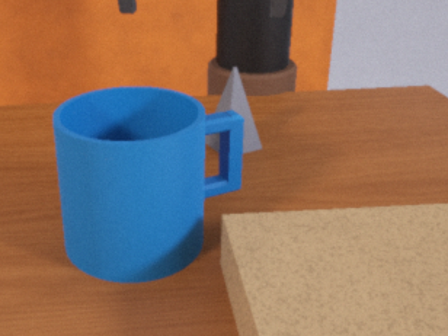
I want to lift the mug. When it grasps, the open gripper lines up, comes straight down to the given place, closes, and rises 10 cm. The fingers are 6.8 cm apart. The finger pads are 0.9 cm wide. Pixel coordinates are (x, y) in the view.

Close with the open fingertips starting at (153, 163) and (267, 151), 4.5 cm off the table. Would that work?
Yes.
